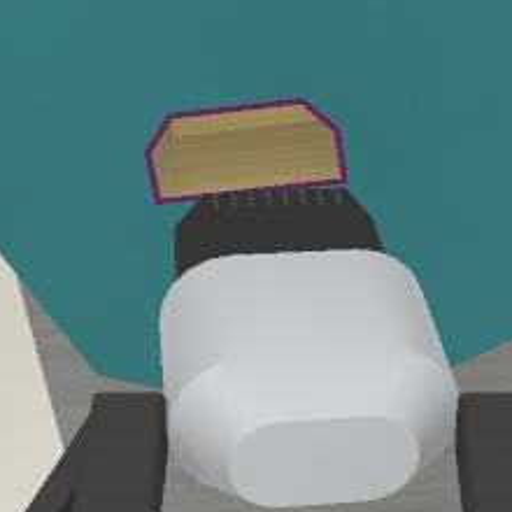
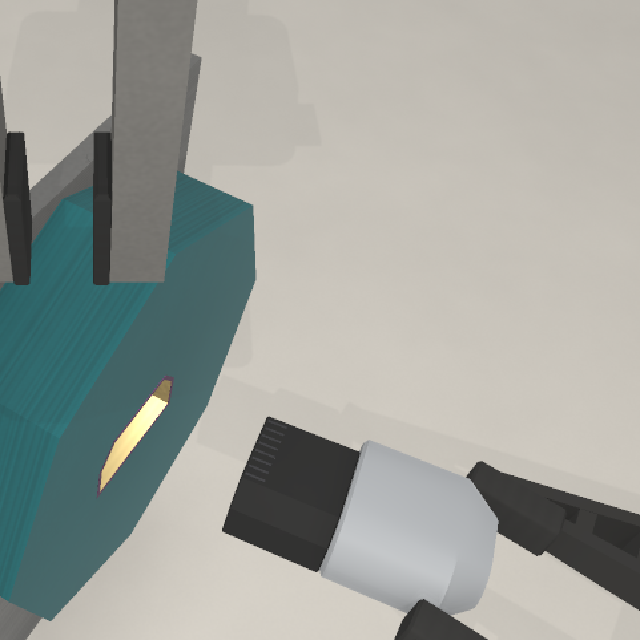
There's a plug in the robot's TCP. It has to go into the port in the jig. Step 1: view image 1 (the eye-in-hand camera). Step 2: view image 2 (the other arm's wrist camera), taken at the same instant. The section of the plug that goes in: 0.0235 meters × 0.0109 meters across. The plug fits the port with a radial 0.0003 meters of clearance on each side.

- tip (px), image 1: [274, 229]
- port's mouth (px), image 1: [243, 150]
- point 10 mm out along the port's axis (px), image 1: [239, 189]
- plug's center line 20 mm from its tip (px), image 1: [295, 325]
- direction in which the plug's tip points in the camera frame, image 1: [-0.13, -0.43, 0.89]
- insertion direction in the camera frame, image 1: [0.01, -0.45, 0.89]
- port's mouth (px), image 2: [137, 428]
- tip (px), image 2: [247, 465]
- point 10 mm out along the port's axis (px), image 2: [184, 455]
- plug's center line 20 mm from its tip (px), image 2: [356, 510]
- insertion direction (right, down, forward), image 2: [-0.83, -0.43, 0.34]
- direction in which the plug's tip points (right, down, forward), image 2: [-0.91, -0.34, 0.25]
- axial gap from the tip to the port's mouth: 0.0203 m
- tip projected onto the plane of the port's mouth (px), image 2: [150, 411]
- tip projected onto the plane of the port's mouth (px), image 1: [279, 147]
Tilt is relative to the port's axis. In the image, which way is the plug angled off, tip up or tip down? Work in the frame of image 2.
Tip down
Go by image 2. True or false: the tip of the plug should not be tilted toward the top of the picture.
False
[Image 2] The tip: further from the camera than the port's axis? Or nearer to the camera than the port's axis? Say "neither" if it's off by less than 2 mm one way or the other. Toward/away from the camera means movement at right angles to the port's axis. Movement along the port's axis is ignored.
further
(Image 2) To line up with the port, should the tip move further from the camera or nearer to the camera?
nearer
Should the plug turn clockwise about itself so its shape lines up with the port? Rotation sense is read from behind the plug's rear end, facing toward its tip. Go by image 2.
no
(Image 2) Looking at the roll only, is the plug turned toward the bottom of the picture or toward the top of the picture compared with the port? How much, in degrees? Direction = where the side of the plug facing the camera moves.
9° up
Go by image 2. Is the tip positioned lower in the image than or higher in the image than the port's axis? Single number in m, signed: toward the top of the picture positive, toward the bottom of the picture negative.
0.0039
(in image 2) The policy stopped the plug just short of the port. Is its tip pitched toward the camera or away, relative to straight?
Its tip is pitched toward the camera.
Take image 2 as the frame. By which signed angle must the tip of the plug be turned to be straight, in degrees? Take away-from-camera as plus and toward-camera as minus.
+5°
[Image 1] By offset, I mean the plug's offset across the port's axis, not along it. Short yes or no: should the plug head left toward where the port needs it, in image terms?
Yes
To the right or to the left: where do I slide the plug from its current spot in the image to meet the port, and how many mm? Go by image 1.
To the left, 4.7 mm
